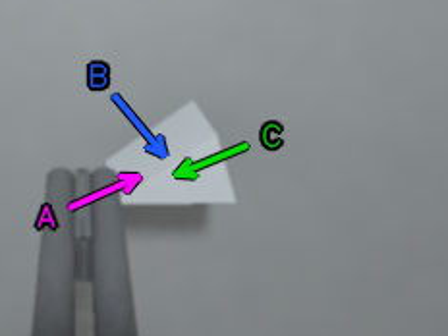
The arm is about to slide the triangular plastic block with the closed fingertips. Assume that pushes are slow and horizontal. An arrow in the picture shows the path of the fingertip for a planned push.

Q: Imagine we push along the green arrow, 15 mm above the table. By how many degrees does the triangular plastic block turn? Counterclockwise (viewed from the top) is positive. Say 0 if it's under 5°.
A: -43
